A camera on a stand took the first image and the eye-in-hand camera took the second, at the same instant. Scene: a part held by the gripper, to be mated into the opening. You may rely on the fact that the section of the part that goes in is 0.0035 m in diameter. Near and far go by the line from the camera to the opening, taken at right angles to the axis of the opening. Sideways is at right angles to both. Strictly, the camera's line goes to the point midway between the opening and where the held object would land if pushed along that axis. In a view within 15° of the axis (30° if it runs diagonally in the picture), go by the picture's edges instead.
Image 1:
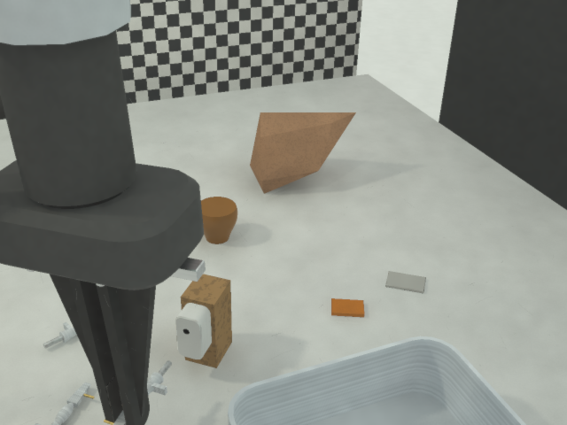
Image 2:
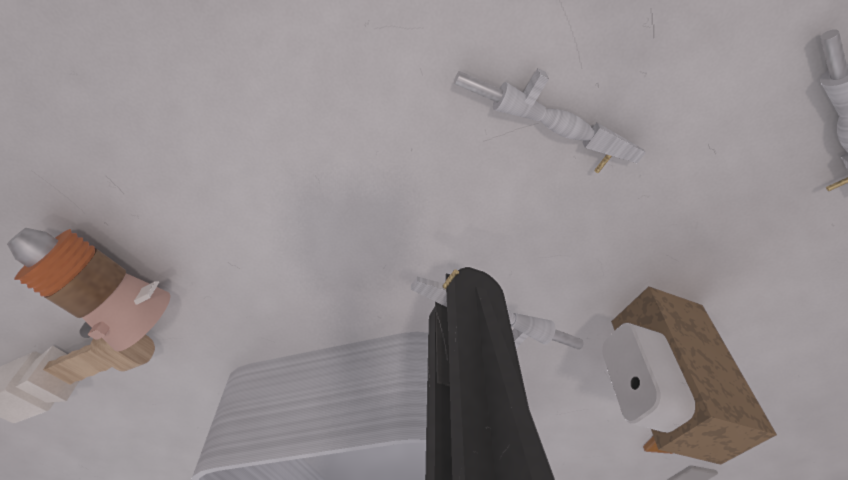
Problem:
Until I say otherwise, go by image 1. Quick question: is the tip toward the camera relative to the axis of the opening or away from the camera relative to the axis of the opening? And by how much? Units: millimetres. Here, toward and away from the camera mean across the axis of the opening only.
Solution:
Away, 7.6 mm

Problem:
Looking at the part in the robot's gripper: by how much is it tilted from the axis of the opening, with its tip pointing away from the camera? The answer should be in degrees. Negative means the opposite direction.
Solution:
-2

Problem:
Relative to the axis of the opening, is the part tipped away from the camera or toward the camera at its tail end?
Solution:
Away
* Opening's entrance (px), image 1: (186, 331)
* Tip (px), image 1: (169, 362)
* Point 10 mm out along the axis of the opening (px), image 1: (178, 342)
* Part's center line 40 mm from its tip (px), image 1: (129, 412)
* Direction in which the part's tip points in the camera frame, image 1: [0.39, -0.48, 0.79]
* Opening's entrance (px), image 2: (635, 383)
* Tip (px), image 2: (579, 344)
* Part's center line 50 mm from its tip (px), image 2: (439, 292)
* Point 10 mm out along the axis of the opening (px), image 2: (609, 375)
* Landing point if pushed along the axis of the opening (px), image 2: (630, 359)
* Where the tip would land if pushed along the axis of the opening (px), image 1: (184, 340)

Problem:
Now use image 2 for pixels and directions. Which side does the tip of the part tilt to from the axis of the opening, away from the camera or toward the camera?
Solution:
Away

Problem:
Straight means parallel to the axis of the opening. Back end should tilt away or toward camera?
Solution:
away
